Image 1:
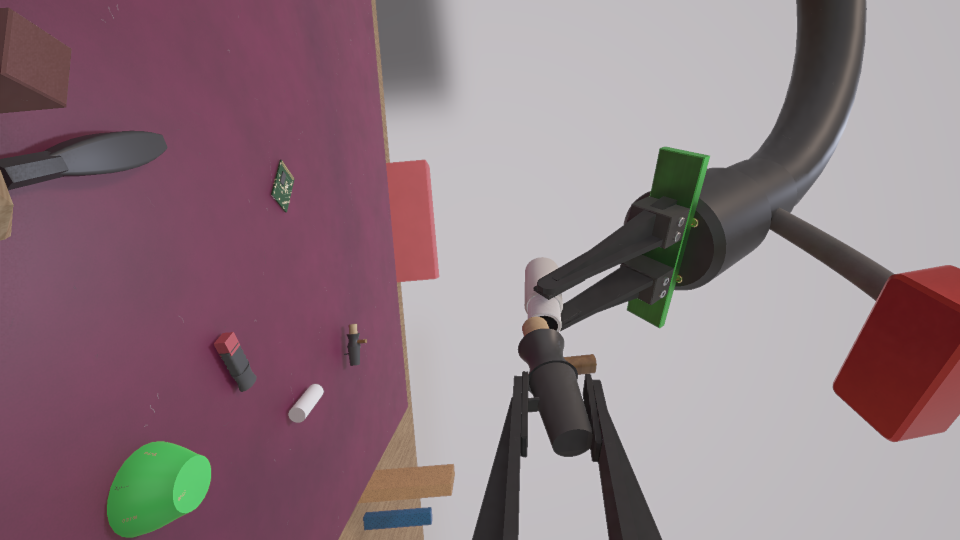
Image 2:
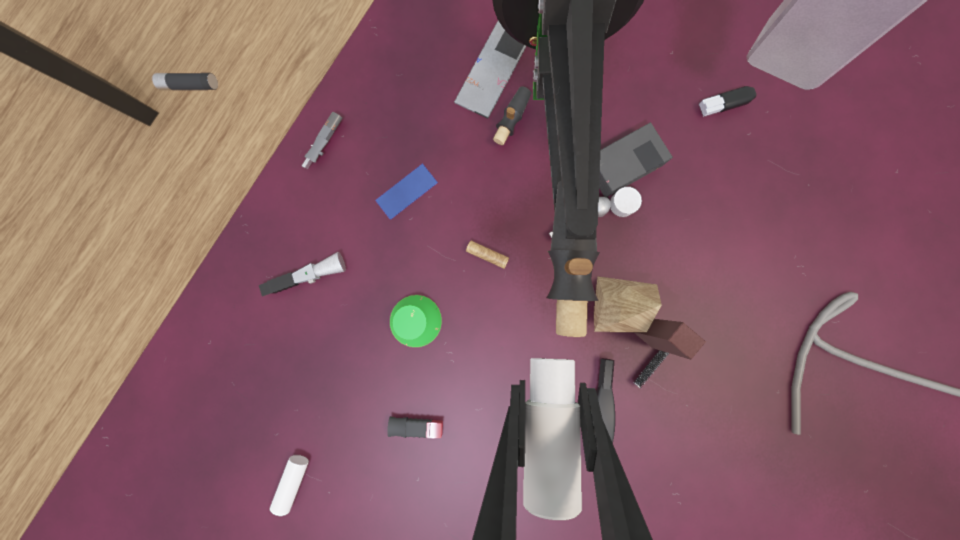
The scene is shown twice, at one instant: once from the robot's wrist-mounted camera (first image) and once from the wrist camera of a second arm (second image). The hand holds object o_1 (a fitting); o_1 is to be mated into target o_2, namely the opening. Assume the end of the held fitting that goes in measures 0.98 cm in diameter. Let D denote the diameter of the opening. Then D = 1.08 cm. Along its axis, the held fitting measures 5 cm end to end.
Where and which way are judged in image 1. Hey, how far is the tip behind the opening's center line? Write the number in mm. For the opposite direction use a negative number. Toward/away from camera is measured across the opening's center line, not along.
-6.7

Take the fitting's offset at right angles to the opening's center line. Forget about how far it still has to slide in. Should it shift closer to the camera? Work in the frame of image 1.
No

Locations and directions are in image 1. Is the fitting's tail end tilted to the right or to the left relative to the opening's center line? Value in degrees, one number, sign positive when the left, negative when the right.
-11.6

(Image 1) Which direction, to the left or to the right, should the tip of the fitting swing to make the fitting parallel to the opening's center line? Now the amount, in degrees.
Right, 11.6°

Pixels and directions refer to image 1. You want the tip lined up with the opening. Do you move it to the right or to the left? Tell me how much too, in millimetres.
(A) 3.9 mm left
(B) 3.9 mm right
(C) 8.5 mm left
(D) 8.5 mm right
B

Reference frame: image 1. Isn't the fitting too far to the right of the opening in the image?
No
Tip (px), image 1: (534, 326)
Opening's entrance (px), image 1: (544, 326)
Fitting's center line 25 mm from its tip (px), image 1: (550, 374)
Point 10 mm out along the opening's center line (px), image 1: (545, 343)
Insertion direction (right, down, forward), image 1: [0.10, -0.51, 0.85]
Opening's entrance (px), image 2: (552, 359)
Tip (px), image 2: (570, 334)
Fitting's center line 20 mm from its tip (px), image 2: (572, 273)
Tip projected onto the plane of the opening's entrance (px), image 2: (571, 359)
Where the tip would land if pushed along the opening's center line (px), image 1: (534, 313)

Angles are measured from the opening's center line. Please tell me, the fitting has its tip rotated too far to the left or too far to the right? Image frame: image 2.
Too far to the left.

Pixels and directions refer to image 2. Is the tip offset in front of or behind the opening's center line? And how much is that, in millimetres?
Behind, 5.0 mm

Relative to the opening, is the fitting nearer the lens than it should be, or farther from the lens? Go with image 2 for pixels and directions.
Farther
